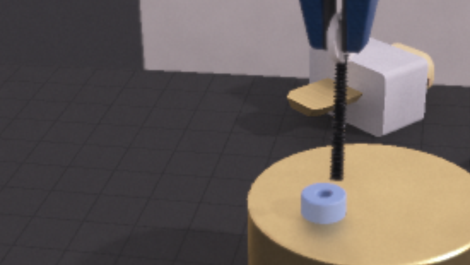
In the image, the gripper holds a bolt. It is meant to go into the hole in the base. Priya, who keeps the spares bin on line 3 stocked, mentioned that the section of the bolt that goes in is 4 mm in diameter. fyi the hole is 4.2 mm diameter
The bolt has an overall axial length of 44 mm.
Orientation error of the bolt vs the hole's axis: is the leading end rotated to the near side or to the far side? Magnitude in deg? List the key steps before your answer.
If it were straight, the bolt would be seen about 61° from end-on
It's seen about 81° from end-on
Its upper end leans 81 - 61 = 20° to the far side, so its leading end points to the near side
Final answer: 20° to the near side

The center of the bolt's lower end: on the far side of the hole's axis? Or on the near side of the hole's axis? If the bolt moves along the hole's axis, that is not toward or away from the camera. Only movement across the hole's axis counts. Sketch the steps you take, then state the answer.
Leading end at [336, 179], hole at [323, 193]
Gap along the axis ≈ 7.5 mm
Pushed straight in, it lands at [335, 204]
Its miss has a component of 10.7 px to the near side
Scale that way ≈ 1.86 px/mm
Offset = 10.7 / 1.86 = 5.8 mm
Final answer: near side

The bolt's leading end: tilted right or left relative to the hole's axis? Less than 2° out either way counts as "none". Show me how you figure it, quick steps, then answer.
Leading end at [336, 179]
30 mm back along its center line: [341, 65]
If it were straight, that would be at [340, 74]
The difference has a component of 1.3 px right
At about 3.98 px/mm, that's 1.3 / 3.98 = 0.3 mm
Its upper end leans asin(0.3 / 30) = 1° that way, so its leading end points left
Final answer: none

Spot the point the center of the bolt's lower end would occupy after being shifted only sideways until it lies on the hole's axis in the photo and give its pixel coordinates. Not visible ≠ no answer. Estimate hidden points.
[324, 169]

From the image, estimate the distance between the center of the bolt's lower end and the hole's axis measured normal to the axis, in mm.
6.6
